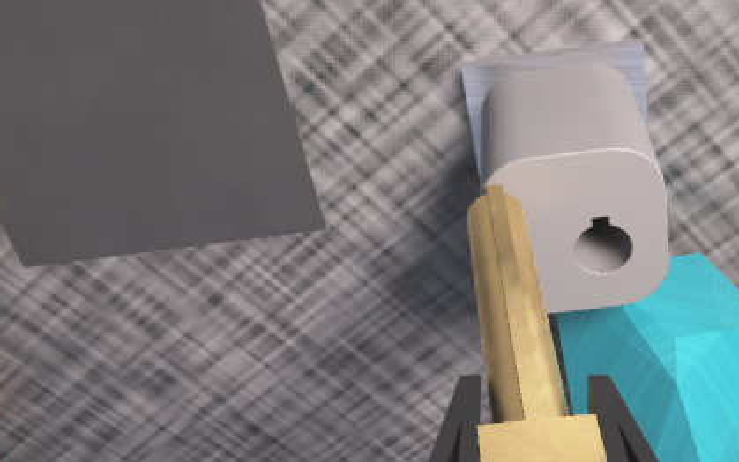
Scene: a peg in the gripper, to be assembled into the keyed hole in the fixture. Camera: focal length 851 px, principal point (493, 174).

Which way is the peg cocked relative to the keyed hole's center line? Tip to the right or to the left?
left

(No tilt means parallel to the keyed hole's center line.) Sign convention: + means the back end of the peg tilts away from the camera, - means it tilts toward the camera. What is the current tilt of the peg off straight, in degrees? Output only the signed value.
+3.2

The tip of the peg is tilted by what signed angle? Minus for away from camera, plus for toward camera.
+3.2°

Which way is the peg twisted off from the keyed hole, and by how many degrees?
Clockwise, 5.8°

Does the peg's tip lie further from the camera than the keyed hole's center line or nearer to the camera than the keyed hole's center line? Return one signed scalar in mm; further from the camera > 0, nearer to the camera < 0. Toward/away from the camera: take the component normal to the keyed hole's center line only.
-11.9

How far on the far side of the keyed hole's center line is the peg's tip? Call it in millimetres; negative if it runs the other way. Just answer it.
-11.9

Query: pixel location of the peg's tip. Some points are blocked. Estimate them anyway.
(495, 214)

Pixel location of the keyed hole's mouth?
(603, 249)

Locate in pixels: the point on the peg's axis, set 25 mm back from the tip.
(508, 292)

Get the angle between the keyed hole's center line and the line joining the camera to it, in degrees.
34.9°

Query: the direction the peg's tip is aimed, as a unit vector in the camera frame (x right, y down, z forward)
[-0.10, -0.52, 0.85]

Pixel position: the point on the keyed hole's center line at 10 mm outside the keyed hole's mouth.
(608, 277)

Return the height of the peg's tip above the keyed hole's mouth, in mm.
0.7 mm

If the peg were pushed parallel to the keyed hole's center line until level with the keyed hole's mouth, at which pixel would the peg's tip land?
(495, 212)

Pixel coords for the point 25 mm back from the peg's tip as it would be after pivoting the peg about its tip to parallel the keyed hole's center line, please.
(495, 288)

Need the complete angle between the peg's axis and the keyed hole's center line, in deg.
6.0°
